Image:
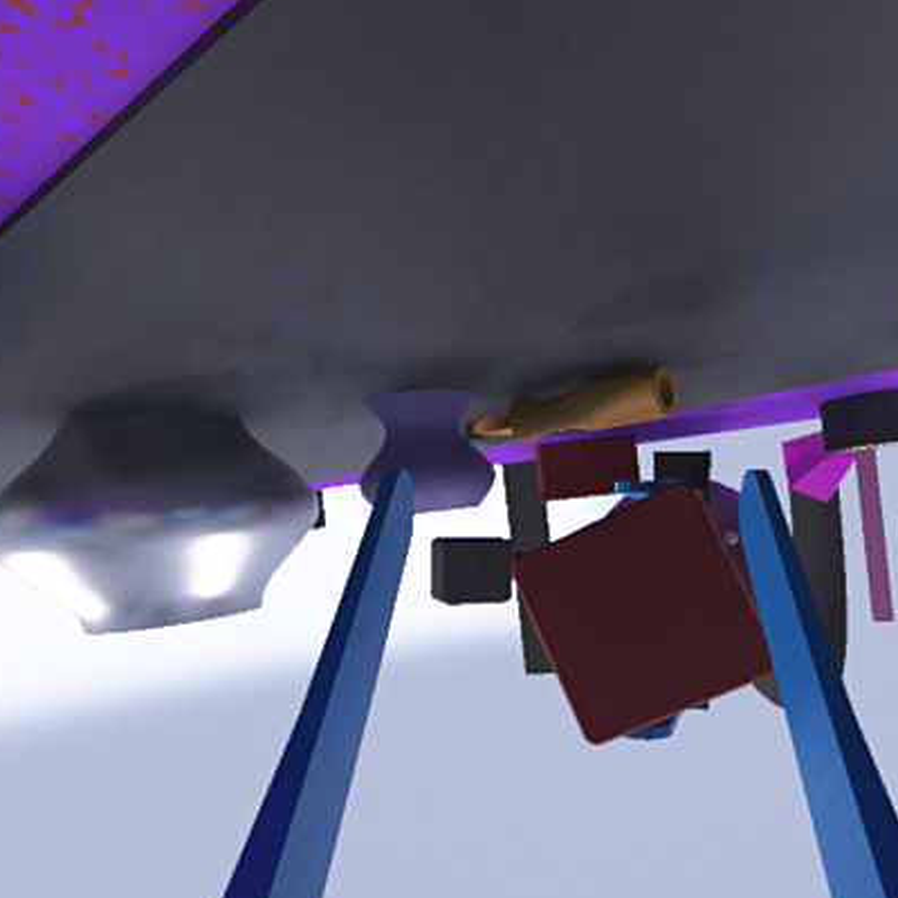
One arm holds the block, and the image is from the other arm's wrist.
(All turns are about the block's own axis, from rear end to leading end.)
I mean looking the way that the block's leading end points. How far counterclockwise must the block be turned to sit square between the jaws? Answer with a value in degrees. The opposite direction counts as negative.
25.8
